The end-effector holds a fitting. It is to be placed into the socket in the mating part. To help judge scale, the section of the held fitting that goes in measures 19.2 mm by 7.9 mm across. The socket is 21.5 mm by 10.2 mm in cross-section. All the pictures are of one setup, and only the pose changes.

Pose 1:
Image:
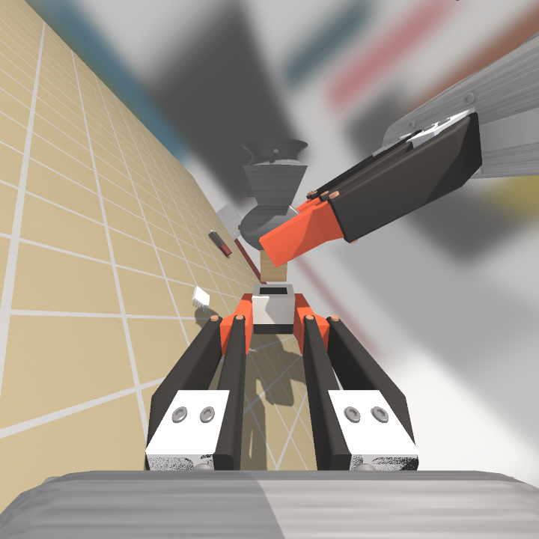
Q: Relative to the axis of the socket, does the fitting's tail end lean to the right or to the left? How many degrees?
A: 0°

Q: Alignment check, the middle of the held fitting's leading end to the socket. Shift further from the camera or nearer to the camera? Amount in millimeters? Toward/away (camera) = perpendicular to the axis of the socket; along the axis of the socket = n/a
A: 0.0 mm

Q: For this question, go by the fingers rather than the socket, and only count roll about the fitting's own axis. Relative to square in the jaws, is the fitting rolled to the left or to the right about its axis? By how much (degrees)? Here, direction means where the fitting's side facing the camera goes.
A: 0°
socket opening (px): (273, 290)

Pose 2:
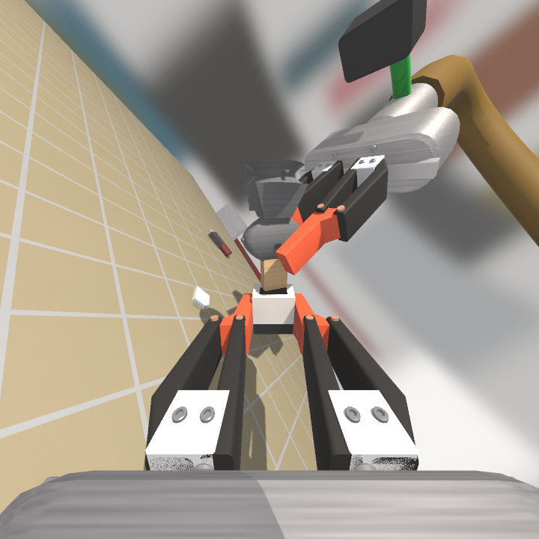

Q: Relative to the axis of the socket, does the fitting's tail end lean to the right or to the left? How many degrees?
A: 0°

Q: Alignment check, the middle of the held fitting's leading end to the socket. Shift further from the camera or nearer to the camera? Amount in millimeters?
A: nearer, 3.0 mm

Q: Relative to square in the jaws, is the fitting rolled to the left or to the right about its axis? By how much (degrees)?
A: left, 18°
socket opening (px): (273, 290)

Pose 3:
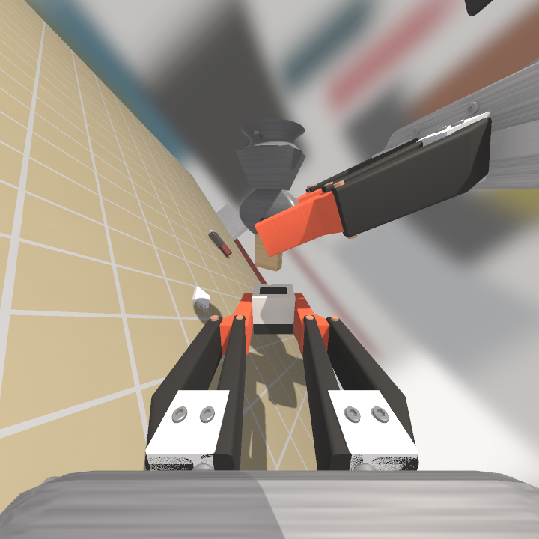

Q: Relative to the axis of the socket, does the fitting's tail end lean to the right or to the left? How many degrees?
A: right, 2°

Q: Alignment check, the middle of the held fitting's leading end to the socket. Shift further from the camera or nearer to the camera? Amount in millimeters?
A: nearer, 3.6 mm

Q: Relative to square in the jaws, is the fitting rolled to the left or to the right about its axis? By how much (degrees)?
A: left, 29°
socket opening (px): (273, 290)

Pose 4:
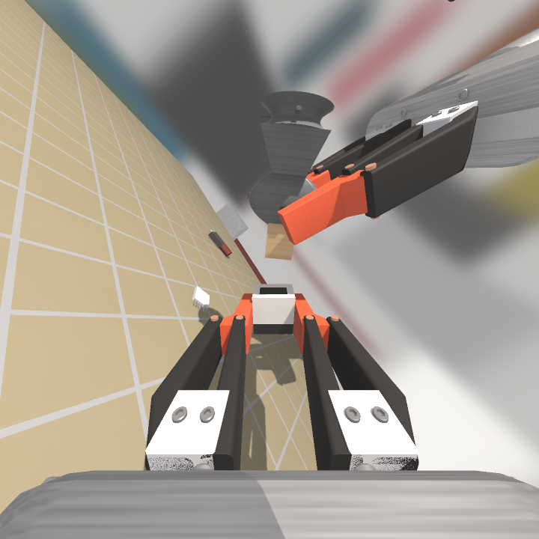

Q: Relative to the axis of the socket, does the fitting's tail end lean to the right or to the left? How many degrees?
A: right, 5°

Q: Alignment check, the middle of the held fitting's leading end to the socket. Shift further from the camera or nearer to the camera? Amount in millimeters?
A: nearer, 3.2 mm

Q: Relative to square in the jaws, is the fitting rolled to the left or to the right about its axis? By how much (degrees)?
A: left, 19°
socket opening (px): (273, 290)

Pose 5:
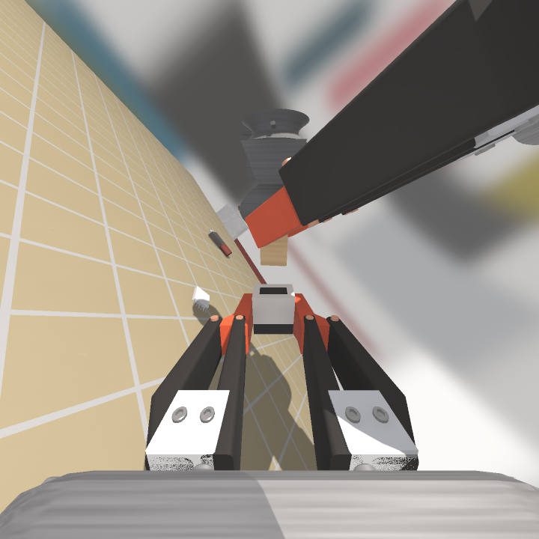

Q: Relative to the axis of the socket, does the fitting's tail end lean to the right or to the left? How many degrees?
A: 0°

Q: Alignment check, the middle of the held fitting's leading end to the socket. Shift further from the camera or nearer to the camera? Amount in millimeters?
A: nearer, 3.0 mm

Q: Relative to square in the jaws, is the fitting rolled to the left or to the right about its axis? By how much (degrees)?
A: right, 32°
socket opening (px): (273, 290)

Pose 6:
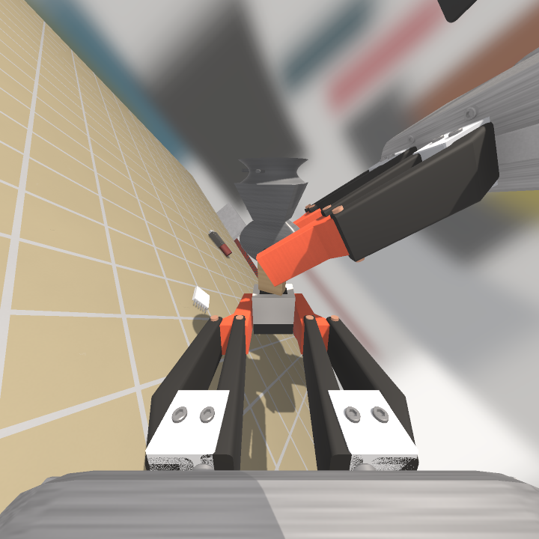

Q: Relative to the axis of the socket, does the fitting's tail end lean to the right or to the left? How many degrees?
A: 0°

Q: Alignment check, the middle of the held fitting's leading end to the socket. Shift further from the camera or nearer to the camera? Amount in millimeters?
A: further, 3.1 mm

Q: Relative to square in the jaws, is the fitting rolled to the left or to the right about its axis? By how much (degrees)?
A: left, 24°
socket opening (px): (273, 290)
